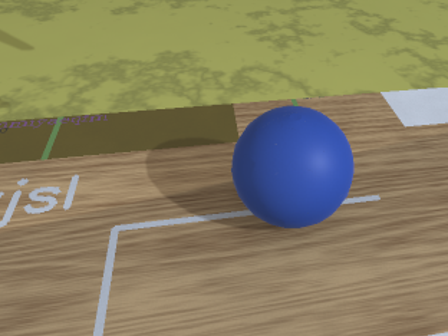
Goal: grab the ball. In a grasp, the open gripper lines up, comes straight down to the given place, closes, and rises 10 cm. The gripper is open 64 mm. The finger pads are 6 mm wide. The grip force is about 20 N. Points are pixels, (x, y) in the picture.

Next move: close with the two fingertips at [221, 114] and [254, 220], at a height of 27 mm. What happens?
A finger catches its edge, and pushes it aside.
